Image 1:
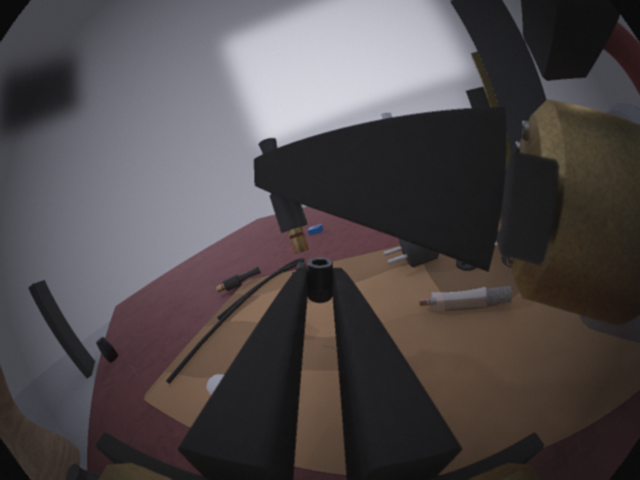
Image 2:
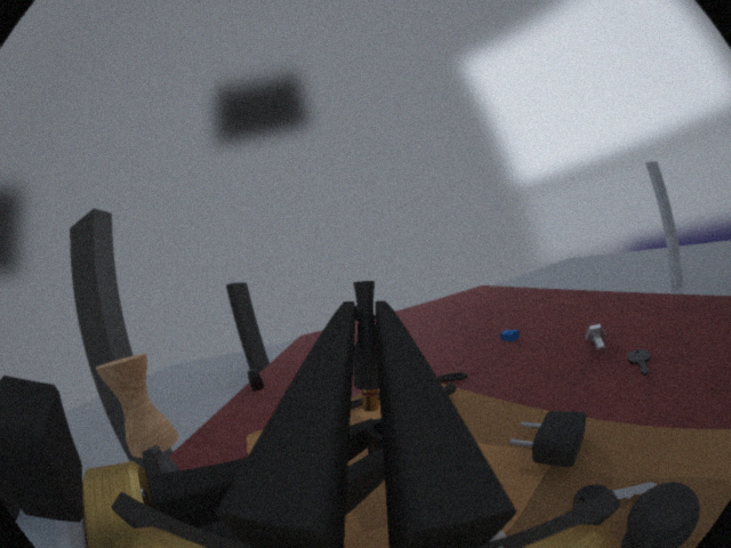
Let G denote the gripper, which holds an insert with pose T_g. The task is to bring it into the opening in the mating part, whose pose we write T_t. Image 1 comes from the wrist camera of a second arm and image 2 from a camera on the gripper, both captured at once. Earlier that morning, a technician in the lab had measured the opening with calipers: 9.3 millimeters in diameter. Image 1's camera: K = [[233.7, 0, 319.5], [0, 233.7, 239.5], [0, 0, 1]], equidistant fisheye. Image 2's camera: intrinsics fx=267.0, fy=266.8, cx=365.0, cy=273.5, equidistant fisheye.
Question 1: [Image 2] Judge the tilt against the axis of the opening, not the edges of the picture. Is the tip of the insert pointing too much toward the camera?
Yes
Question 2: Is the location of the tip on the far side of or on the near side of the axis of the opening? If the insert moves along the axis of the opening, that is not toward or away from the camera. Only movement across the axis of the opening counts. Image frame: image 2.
Far side
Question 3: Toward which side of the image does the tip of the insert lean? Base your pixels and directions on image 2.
Right
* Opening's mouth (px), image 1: (320,262)
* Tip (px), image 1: (302,251)
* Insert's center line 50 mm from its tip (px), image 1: (276,171)
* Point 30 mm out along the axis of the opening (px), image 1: (320,211)
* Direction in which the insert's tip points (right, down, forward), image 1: [0.31, 0.95, 0.06]
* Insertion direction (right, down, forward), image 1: [0.00, 0.95, 0.31]
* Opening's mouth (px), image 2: (381,427)
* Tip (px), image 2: (370,409)
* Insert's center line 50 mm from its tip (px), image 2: (366,319)
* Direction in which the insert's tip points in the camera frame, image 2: [0.05, 0.99, -0.14]
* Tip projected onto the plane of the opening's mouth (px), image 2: (370,416)
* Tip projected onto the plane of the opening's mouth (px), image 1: (302,260)
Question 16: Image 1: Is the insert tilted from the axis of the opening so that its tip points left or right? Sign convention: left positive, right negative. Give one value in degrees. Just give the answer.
-17
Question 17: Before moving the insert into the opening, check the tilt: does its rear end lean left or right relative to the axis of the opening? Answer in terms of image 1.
Left
